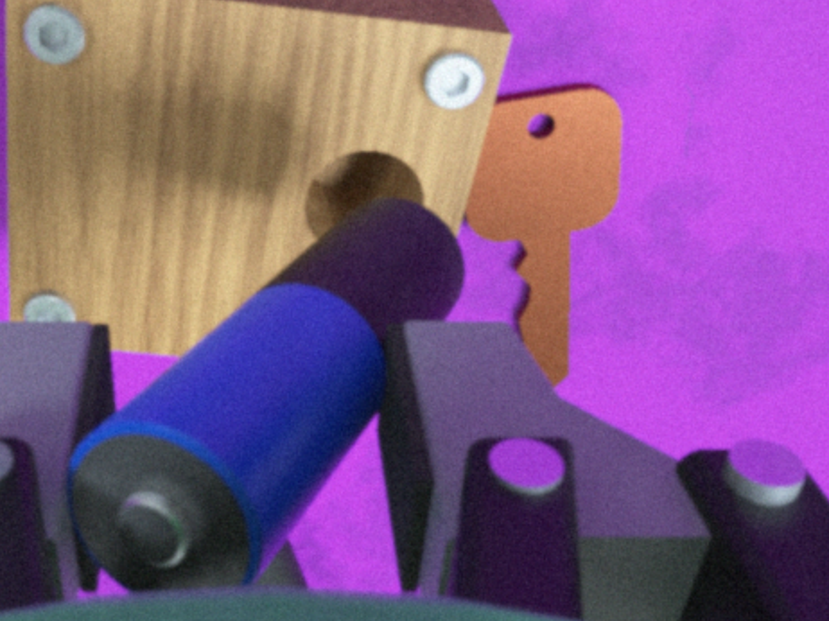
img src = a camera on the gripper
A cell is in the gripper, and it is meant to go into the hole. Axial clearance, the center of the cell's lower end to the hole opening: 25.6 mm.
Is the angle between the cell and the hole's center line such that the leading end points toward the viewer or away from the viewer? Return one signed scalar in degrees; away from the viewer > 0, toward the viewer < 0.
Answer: 16
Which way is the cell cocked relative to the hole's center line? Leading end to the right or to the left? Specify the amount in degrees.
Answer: 22° right
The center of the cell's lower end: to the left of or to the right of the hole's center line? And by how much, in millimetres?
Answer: 2.0 mm right
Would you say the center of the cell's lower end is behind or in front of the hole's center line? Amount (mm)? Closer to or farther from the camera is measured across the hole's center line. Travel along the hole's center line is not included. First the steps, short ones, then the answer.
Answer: Leading end at (395, 265), hole at (364, 205)
Gap along the axis ≈ 25.6 mm
Pushed straight in, it lands at (370, 154)
Its miss has a component of 48.5 px toward the viewer
Scale that way ≈ 7.43 px/mm
Offset = 48.5 / 7.43 = 6.5 mm
Answer: 6.5 mm in front
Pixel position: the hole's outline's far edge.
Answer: (375, 256)
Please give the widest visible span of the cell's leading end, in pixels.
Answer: 142
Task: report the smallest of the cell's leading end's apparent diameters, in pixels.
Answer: 129
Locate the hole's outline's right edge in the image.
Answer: (423, 192)
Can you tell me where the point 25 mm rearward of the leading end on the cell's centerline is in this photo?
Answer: (303, 366)
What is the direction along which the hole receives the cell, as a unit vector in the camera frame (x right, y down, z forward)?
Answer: [0.00, -0.60, 0.80]
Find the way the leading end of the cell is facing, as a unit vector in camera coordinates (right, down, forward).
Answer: [0.42, -0.42, 0.81]
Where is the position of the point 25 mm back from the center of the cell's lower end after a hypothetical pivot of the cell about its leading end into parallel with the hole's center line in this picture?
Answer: (431, 423)
